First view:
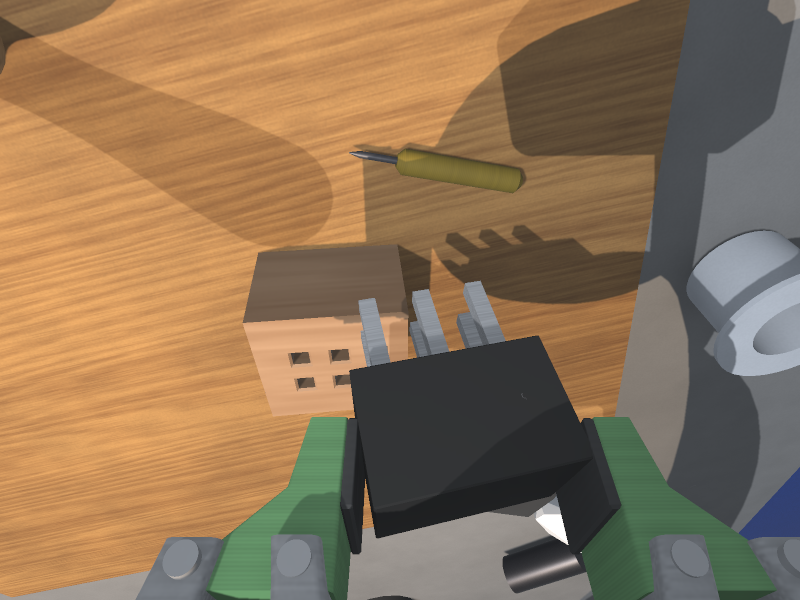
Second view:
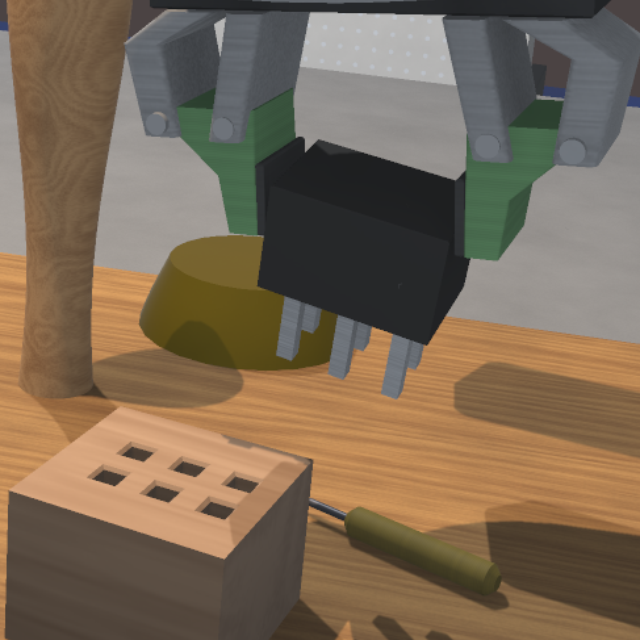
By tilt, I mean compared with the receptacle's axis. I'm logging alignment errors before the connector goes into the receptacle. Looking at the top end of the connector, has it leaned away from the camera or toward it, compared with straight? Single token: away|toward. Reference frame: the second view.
toward
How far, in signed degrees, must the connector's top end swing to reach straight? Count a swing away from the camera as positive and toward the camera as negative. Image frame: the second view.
+13°
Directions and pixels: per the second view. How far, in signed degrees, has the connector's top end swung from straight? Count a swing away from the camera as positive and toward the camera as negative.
-13°
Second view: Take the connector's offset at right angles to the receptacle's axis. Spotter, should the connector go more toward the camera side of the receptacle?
Yes
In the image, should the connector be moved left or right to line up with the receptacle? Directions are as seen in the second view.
Left
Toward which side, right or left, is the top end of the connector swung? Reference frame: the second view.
right
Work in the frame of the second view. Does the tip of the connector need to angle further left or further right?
Further right
